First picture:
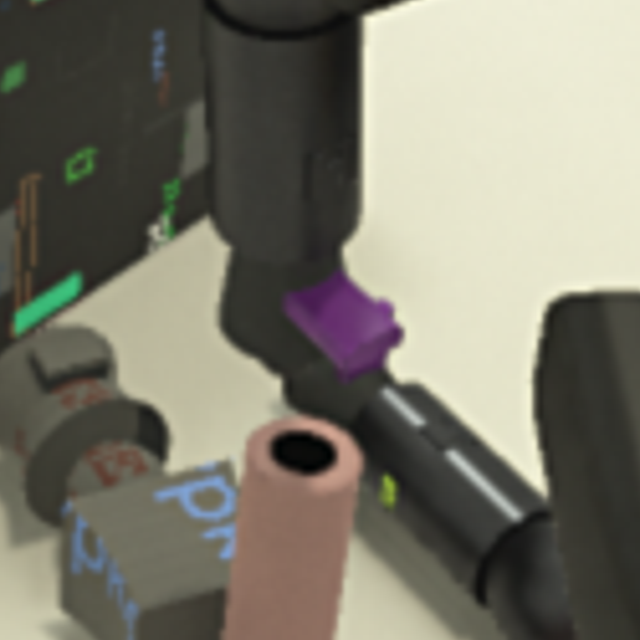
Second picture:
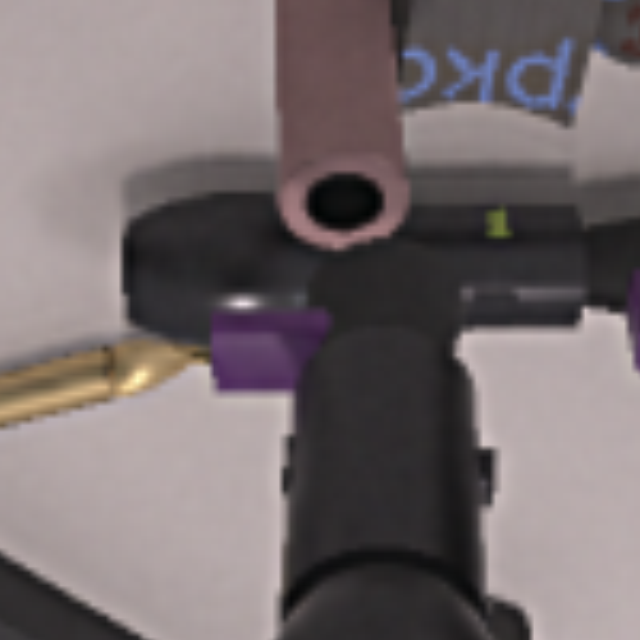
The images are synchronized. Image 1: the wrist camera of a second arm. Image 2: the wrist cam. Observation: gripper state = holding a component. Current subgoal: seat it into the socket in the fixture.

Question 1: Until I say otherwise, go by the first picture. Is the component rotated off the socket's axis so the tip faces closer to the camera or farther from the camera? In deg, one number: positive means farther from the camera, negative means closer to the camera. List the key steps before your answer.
If it were straight, the component would be seen about 53° from end-on
It's seen about 44° from end-on
Its rear end leans 53 - 44 = 9° closer to the camera, so its tip points farther from the camera
Final answer: +9
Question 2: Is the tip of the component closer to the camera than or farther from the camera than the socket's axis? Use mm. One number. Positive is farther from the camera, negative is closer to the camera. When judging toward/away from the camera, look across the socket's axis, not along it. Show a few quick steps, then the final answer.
The first picture: tip at [287, 359], socket at [303, 452]
The second picture: tip at [385, 266], socket at [344, 202]
Let g be the gap along the axis, d the offset away from the first picture's camera, and s the offset to the right in the first picture
s ≈ -2.9 mm
In the first picture it looks 9.2 mm out along the axis: 0.78 g + 0.63 d = 9.2
In the second picture it looks 3.3 mm across the axis (right is positive): 0.73 d - 0.69 s = 3.3
Solving: g = 10.4 mm, d = 1.8 mm
Final answer: +1.8
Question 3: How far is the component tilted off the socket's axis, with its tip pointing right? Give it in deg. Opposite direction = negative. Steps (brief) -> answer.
Tip at [287, 359]
30 mm back along its center line: [284, 142]
If it were straight, that would be at [316, 117]
The difference has a component of 28.3 px left
At about 10.15 px/mm, that's 28.3 / 10.15 = 2.8 mm
Its rear end leans asin(2.8 / 30) = 5° that way, so its tip points right
Final answer: +5
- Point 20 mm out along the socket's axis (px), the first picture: [323, 299]
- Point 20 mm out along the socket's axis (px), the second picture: [354, 349]
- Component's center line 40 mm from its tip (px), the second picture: [384, 550]
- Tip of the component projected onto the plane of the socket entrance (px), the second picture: [378, 193]
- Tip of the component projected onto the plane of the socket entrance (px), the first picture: [277, 437]
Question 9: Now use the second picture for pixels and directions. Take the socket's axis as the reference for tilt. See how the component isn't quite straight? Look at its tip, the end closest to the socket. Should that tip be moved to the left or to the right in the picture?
Left
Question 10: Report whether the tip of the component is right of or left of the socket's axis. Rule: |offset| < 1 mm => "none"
Right
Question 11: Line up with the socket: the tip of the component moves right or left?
Left
